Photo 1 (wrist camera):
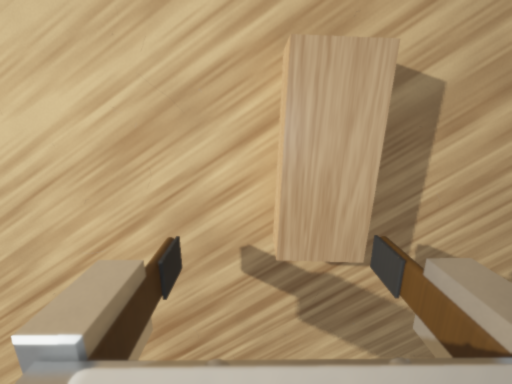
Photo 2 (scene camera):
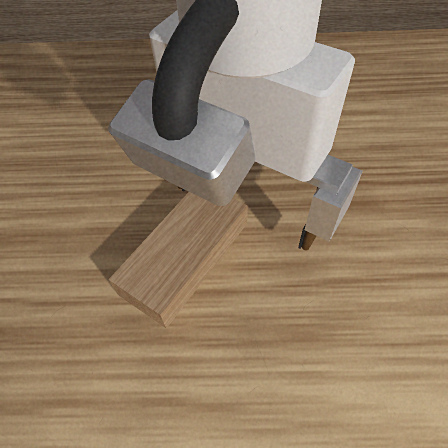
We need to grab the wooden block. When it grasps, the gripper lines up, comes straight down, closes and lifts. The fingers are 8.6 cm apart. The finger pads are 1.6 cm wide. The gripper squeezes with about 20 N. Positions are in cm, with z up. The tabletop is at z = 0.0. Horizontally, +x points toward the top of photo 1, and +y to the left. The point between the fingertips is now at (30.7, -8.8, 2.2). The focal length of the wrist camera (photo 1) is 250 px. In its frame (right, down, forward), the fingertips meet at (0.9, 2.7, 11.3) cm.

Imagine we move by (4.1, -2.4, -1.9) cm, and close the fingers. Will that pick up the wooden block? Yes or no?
Yes
